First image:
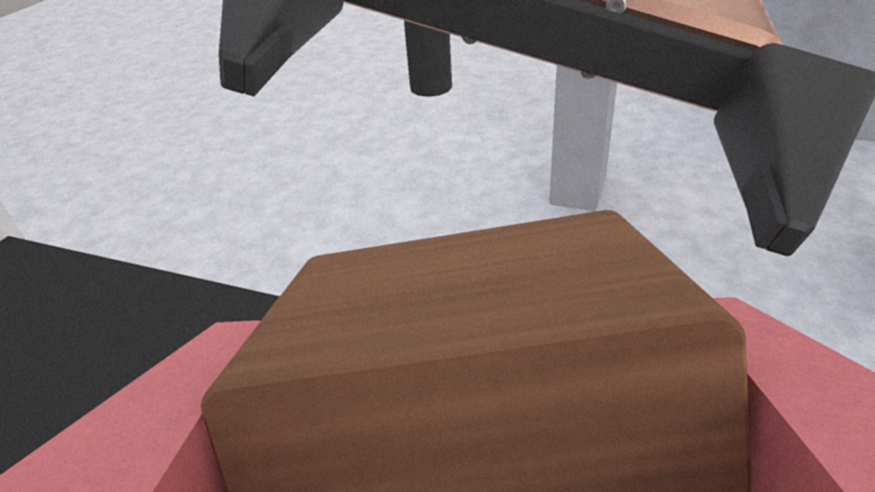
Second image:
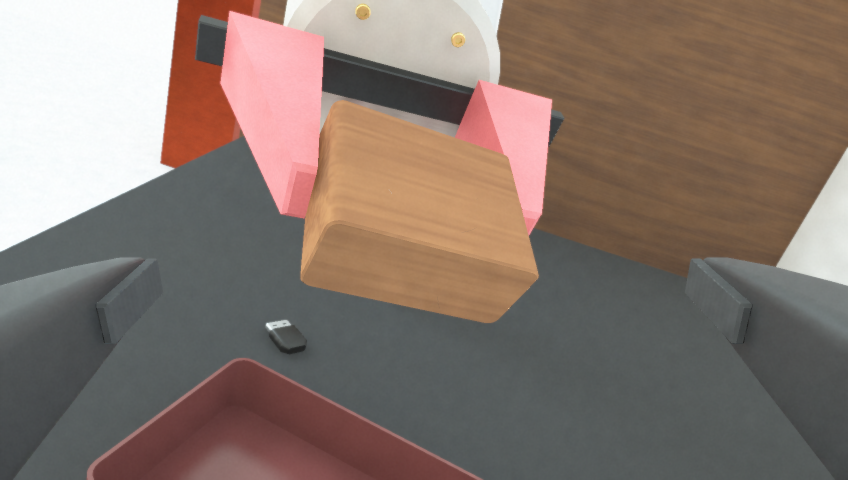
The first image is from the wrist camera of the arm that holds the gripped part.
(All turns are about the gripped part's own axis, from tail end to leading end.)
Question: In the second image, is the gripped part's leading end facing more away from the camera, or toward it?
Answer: Toward
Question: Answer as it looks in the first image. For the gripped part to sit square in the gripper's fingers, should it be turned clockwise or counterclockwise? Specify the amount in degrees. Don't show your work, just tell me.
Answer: 6° clockwise
